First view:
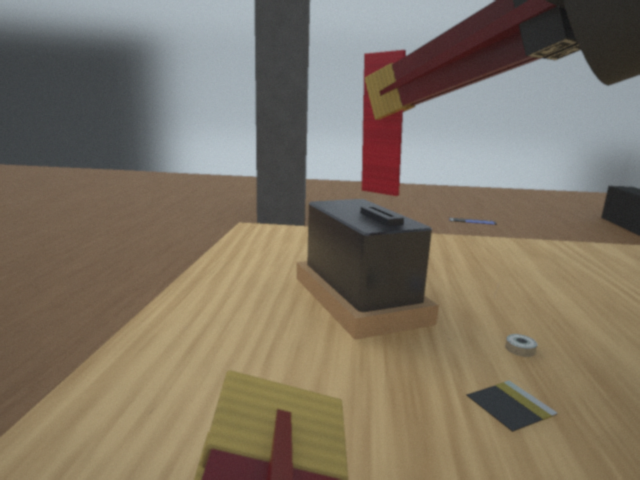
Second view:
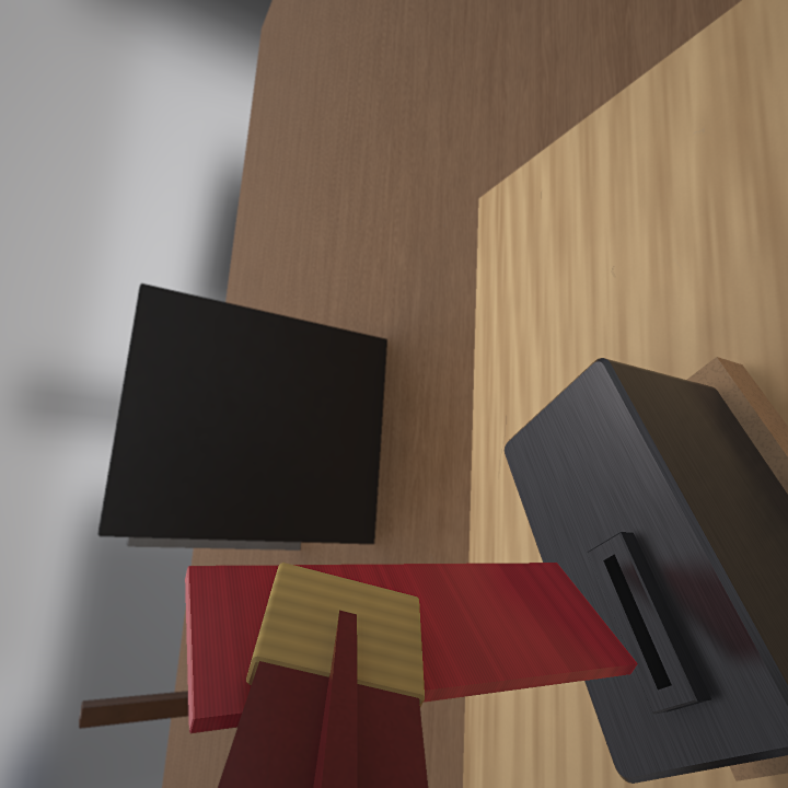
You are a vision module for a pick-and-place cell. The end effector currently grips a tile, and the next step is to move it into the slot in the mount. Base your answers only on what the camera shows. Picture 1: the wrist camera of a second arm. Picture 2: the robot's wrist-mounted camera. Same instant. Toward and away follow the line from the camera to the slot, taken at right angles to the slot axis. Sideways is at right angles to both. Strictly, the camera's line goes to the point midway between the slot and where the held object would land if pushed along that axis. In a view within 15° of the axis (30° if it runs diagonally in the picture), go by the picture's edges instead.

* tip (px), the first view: (379, 193)
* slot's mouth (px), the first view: (381, 211)
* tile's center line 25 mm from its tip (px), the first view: (381, 154)
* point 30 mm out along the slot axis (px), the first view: (384, 165)
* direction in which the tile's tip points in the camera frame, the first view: [0.01, 0.95, 0.32]
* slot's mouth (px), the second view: (634, 618)
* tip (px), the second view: (591, 613)
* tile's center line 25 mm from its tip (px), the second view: (500, 619)
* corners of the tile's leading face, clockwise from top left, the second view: (557, 562), (638, 663), (631, 674), (552, 572)
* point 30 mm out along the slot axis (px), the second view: (536, 623)
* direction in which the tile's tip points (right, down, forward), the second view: [0.89, 0.13, 0.43]
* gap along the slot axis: 12.0 mm
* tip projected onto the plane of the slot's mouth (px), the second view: (627, 611)
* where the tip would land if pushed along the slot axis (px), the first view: (378, 211)
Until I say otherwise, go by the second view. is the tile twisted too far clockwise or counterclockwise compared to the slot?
counterclockwise
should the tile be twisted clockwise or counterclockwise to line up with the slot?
clockwise
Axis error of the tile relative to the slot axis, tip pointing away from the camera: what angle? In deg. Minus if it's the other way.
-2.5
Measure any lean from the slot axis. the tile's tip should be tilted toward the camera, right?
no
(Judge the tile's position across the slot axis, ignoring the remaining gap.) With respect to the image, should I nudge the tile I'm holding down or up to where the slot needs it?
down
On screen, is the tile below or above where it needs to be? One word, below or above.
above
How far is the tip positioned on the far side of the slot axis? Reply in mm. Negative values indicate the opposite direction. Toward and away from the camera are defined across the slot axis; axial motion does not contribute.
1.6
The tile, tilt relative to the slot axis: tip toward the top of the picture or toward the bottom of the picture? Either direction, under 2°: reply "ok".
ok
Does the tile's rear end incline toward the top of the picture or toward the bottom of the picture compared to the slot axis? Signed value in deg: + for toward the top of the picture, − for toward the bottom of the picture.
-0.7
